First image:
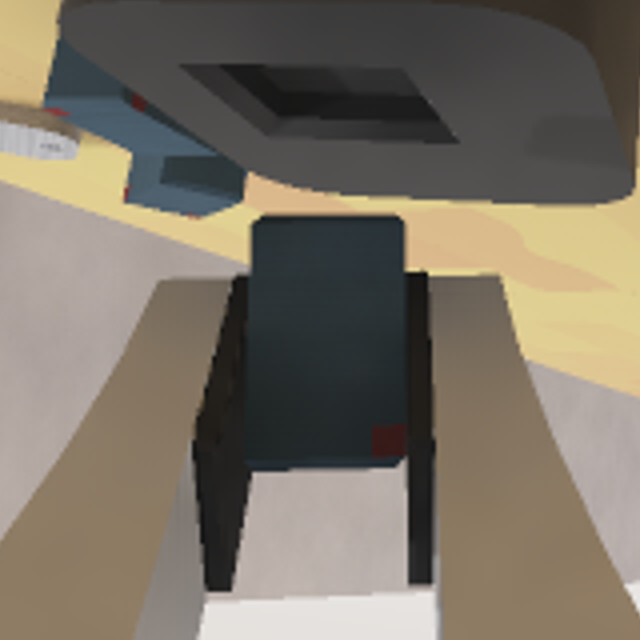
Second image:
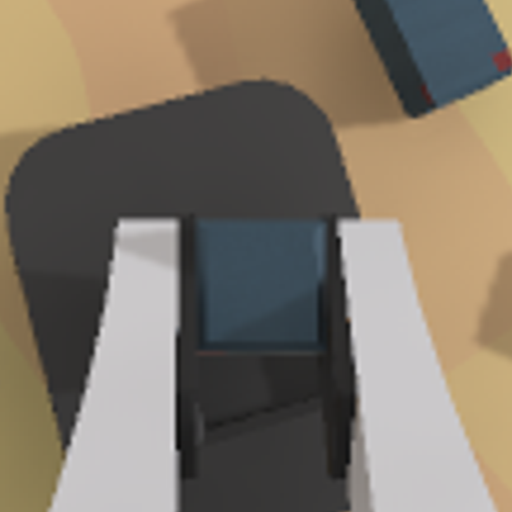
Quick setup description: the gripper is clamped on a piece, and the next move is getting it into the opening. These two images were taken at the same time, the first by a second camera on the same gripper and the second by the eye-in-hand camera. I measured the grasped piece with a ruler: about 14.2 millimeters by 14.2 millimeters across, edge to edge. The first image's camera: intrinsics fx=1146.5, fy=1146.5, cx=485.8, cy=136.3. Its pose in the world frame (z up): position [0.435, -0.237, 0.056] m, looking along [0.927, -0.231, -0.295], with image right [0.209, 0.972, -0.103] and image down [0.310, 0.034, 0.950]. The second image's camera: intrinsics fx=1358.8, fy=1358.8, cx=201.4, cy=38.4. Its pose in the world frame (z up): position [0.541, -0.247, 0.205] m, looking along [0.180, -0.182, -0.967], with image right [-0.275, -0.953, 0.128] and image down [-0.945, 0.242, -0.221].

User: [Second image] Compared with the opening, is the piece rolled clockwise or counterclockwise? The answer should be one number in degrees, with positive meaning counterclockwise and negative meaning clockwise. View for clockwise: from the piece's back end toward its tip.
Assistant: -16.2
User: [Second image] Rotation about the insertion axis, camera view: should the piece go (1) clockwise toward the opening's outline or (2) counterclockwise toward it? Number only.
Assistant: 2
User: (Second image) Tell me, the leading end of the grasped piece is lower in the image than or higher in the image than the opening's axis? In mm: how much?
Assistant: higher, 5.6 mm
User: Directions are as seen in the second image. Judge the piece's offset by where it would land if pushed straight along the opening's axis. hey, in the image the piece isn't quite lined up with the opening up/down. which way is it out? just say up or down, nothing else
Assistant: up
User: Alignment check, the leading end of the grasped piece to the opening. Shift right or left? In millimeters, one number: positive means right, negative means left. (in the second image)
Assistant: 1.7
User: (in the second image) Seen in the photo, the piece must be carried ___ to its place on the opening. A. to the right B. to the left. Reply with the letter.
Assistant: A
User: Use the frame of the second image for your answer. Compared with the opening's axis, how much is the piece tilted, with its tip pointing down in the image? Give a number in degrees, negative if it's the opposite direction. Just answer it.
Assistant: 1.2
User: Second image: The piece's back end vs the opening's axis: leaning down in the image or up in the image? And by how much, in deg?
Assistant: up, 1.2°
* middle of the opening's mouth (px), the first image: [328, 106]
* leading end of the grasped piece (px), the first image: [333, 227]
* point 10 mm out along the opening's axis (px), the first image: [312, 207]
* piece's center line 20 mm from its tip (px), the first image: [330, 437]
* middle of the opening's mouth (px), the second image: [253, 343]
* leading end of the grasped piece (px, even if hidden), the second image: [253, 297]
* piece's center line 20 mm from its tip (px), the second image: [260, 286]
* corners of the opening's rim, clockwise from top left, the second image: [169, 296], [297, 259], [336, 391], [207, 431]
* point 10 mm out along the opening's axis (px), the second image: [266, 343]
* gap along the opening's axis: 10.5 mm
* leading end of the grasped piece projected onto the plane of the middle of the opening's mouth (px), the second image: [240, 300]
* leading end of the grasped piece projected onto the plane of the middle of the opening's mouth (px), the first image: [348, 125]
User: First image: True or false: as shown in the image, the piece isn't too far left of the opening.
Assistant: True
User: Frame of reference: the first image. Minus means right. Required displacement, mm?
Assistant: 2.2 mm
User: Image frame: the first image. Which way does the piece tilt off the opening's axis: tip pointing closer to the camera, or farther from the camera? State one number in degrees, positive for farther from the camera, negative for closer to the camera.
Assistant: -0.5
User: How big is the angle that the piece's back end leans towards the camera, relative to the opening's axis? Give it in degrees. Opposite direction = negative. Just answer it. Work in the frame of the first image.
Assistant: -0.5
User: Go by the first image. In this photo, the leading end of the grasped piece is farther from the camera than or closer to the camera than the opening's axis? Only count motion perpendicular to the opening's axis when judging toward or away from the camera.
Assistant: farther
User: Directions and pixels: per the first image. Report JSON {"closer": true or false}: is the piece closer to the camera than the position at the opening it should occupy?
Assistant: {"closer": false}
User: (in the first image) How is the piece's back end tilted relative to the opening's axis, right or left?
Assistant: right
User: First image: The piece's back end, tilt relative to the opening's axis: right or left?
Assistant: right
